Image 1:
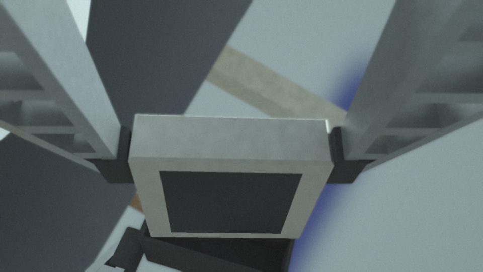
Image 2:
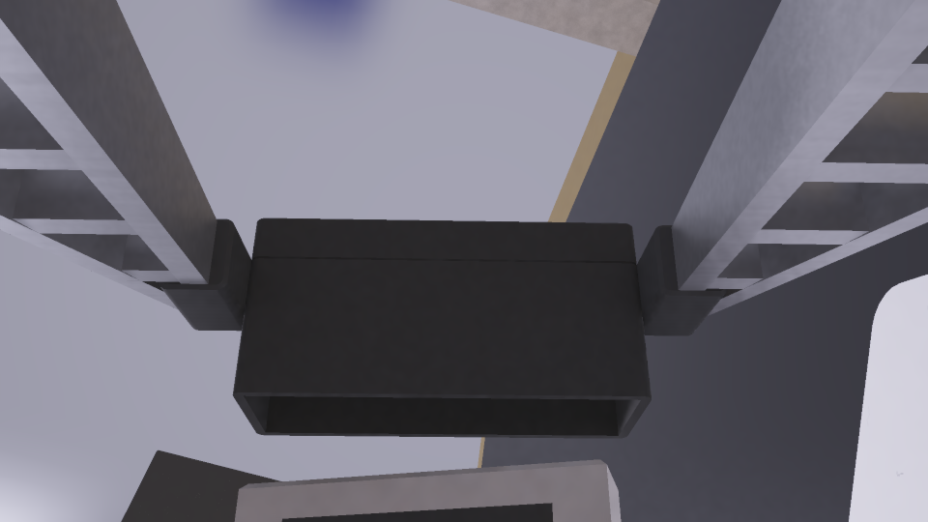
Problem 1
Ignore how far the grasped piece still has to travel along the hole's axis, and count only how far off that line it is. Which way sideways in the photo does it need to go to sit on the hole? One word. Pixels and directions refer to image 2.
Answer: right

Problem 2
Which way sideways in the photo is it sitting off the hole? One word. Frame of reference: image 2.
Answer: left

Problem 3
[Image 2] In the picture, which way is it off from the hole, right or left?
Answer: left

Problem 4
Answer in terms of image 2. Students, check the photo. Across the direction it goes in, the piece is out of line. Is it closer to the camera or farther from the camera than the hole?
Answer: Farther

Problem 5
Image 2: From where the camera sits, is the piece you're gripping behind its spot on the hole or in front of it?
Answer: Behind

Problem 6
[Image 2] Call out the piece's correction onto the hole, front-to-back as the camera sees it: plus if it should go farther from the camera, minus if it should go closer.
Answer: -3.2 mm
